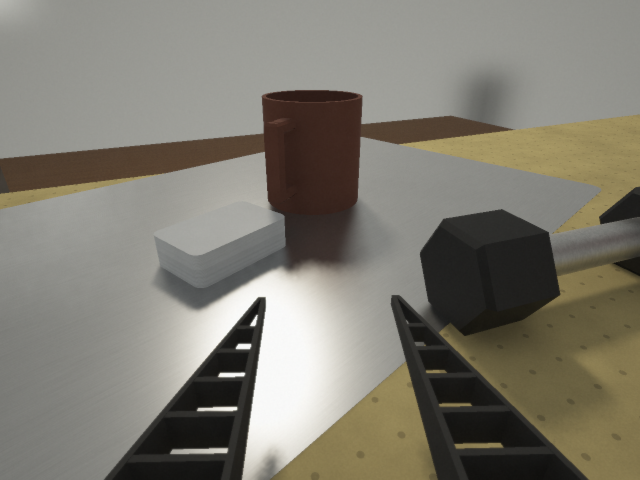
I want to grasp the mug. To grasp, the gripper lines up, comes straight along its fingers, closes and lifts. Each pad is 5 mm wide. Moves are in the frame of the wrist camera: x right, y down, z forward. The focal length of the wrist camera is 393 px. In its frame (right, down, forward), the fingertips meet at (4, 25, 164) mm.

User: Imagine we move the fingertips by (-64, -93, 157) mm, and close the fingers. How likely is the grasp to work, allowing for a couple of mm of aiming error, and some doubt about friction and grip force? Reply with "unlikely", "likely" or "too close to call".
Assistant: unlikely

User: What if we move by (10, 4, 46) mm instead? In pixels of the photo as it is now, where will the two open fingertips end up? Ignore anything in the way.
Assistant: (297, 294) and (394, 293)

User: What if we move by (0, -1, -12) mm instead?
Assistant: (261, 302) and (396, 301)

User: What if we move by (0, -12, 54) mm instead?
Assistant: (280, 265) and (374, 264)

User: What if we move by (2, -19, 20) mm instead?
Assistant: (275, 253) and (387, 252)
